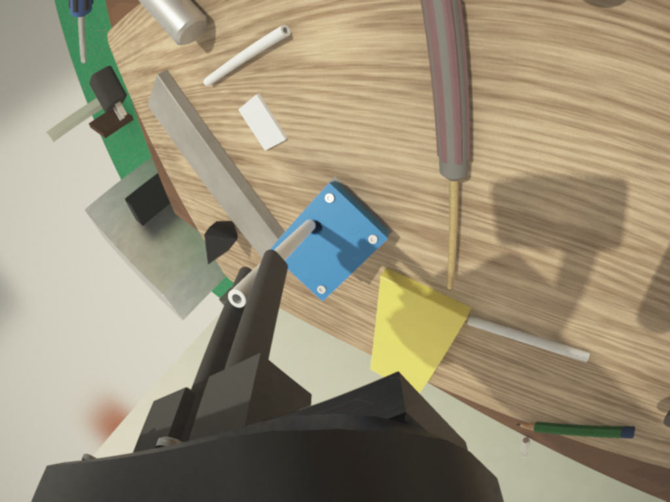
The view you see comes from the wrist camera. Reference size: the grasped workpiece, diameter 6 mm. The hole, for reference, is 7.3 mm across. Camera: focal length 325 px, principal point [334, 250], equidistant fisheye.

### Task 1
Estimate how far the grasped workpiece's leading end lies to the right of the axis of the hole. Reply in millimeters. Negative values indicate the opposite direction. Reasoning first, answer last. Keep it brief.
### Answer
Tip at [309, 225], hole at [315, 227]
Gap along the axis ≈ 3.5 mm
Pushed straight in, it lands at [311, 223]
Its miss has a component of 3.7 px to the left
Scale that way ≈ 1.84 px/mm
Offset = 3.7 / 1.84 = 2.0 mm
Final answer: -2.0
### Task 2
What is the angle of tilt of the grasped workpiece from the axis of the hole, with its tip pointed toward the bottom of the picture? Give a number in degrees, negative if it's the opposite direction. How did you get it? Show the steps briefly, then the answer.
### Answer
Tip at [309, 225]
50 mm back along its center line: [274, 260]
If it were straight, that would be at [278, 251]
The difference has a component of 9.3 px toward the bottom of the picture
At about 2.54 px/mm, that's 9.3 / 2.54 = 3.7 mm
Its back end leans asin(3.7 / 50) = 4° that way, so its tip points toward the top of the picture
Final answer: -4
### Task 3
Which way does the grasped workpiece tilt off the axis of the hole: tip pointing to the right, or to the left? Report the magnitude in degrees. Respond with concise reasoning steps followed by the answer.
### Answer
Tip at [309, 225]
50 mm back along its center line: [274, 260]
If it were straight, that would be at [278, 251]
The difference has a component of 4.4 px to the left
At about 2.49 px/mm, that's 4.4 / 2.49 = 1.8 mm
Its back end leans asin(1.8 / 50) = 2° that way, so its tip points to the right
Final answer: right, 2°
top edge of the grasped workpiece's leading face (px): [309, 219]
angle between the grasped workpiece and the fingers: 15°
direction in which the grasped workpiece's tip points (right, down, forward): [0.20, -0.34, 0.92]
